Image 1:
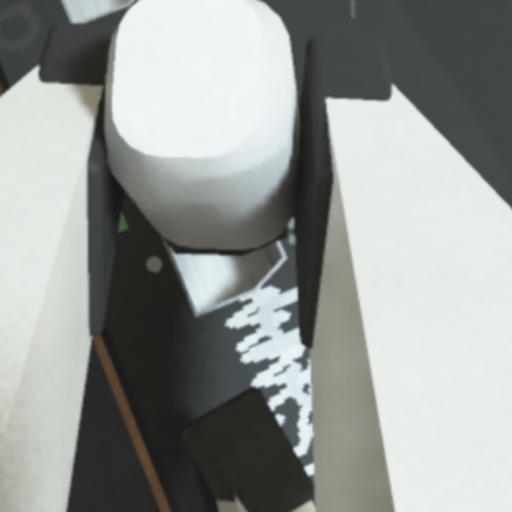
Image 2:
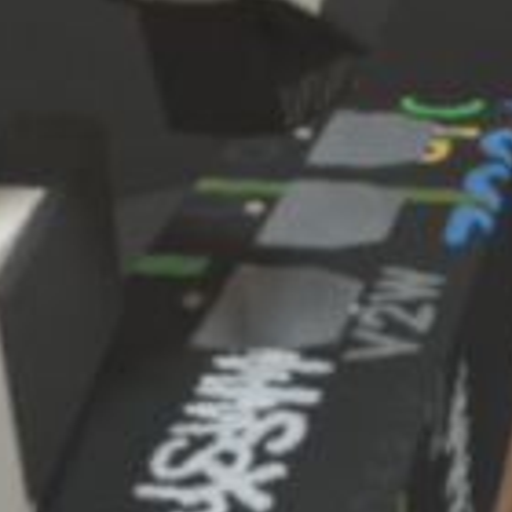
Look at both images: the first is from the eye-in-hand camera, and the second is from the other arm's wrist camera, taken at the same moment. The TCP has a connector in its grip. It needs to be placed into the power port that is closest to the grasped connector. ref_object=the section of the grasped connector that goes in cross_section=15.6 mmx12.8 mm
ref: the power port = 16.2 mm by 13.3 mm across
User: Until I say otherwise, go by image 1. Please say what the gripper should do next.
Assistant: Tilt the connector's upper end 7.4 deg right and 2.2 deg toward the top of the picture, pivoting on its bottom. Turn it 26.0 deg counterclockwise, as seen from its upper end. Shift the connector 1 mm left. Then slide it straight in.
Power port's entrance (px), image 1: [220, 238]
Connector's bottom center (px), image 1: [234, 189]
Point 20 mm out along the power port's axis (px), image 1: [224, 197]
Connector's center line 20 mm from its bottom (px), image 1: [215, 142]
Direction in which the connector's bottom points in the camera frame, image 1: [0.12, 0.24, 0.96]
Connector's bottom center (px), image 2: [274, 107]
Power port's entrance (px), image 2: [282, 307]
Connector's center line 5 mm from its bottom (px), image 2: [262, 56]
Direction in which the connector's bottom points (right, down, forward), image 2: [0.15, 0.87, 0.46]
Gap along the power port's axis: 22 mm
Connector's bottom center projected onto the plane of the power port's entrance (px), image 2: [293, 308]
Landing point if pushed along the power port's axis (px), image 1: [228, 234]
